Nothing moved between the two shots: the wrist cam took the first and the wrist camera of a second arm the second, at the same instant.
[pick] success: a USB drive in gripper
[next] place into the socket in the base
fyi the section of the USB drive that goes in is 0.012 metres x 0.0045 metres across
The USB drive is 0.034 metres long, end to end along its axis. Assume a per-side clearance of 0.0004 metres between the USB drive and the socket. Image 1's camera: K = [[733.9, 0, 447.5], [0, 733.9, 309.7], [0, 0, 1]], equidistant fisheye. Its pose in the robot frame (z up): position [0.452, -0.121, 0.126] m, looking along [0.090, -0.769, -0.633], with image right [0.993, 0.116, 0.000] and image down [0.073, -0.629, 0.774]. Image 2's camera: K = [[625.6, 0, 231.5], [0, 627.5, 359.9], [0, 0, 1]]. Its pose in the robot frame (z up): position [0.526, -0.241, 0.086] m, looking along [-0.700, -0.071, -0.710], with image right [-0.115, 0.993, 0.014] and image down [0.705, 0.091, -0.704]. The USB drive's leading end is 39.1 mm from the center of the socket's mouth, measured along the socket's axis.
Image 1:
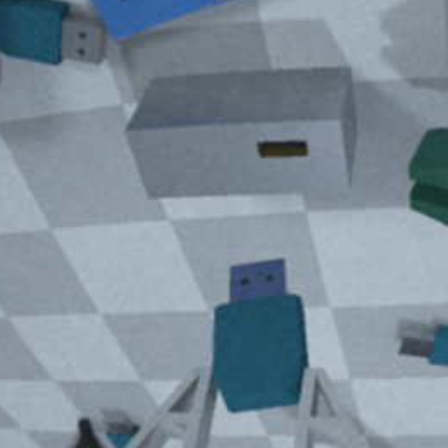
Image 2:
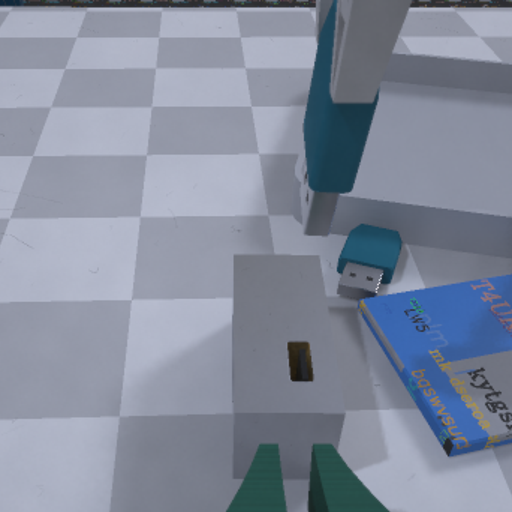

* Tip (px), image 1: (258, 268)
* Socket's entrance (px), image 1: (282, 149)
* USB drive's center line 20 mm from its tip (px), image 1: (260, 340)
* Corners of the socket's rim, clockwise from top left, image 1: (256, 141), (306, 140), (309, 156), (259, 158)
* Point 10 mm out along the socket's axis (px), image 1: (275, 175)
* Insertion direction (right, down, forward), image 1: [0.00, -0.77, 0.63]
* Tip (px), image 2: (313, 213)
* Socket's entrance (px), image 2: (300, 360)
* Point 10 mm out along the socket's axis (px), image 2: (304, 328)
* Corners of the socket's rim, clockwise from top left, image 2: (286, 341), (309, 341), (314, 381), (290, 381)
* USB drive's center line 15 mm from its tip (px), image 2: (329, 143)
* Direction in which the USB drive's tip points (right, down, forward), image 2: [-0.07, 0.56, 0.83]
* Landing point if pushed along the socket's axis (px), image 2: (295, 363)
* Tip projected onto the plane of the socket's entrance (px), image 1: (286, 152)
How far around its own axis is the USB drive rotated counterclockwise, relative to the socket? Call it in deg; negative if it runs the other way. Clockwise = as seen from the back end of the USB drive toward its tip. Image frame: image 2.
0
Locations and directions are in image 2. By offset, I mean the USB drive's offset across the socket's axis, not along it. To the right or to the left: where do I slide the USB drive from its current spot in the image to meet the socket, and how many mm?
To the right, 1.0 mm
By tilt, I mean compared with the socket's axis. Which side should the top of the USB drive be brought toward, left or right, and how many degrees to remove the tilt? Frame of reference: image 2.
Left, 5°
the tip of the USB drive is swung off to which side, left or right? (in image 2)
left
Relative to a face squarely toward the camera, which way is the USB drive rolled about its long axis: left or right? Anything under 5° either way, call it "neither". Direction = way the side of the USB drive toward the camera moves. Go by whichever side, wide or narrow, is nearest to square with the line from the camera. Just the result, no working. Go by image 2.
Right
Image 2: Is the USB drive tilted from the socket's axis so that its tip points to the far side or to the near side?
Far side
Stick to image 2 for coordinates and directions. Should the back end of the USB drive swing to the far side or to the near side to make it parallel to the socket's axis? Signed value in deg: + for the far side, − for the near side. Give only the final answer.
+10
